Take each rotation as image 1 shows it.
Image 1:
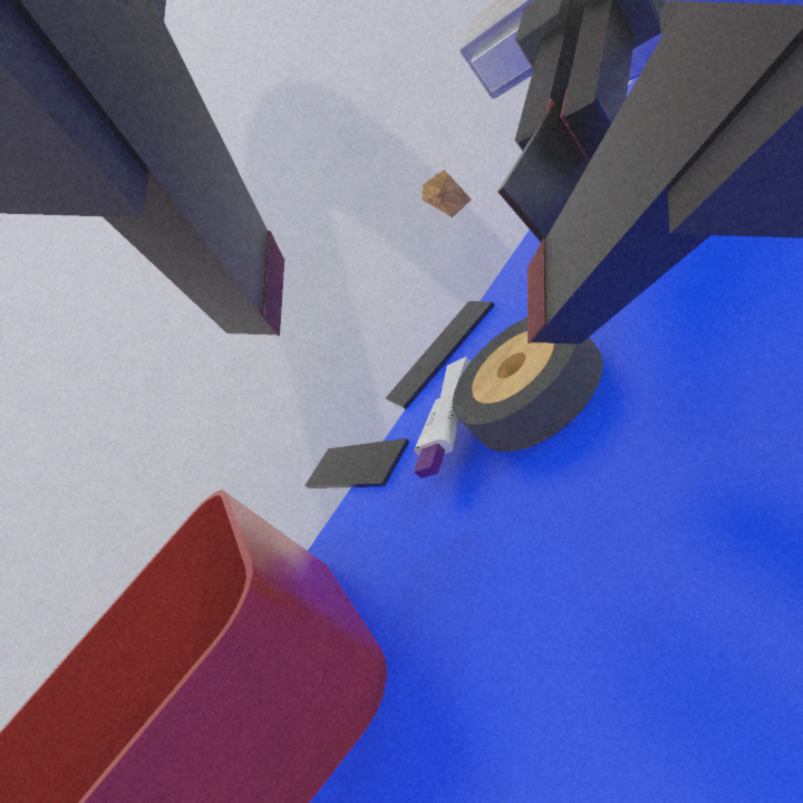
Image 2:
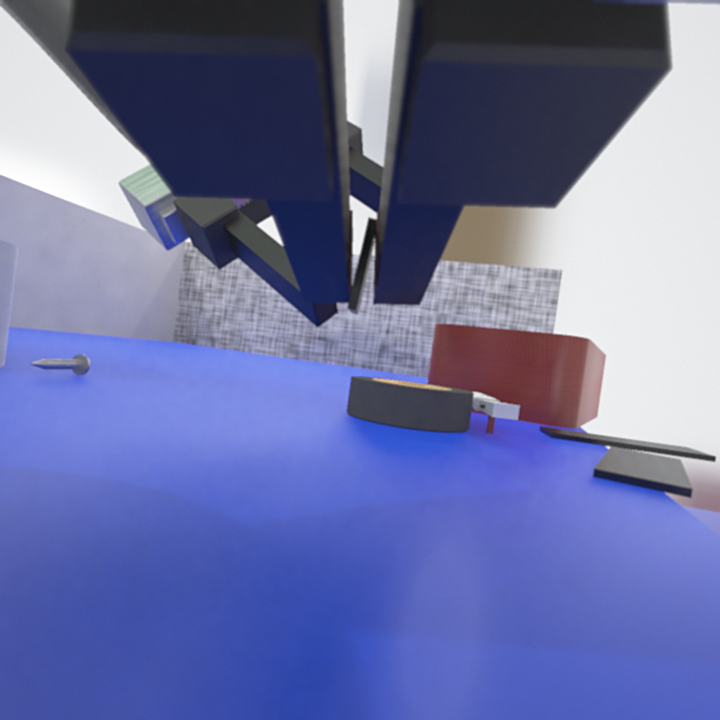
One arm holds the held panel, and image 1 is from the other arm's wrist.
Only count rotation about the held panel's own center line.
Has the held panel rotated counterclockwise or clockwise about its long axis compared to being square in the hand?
counterclockwise
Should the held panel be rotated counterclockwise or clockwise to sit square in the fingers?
clockwise
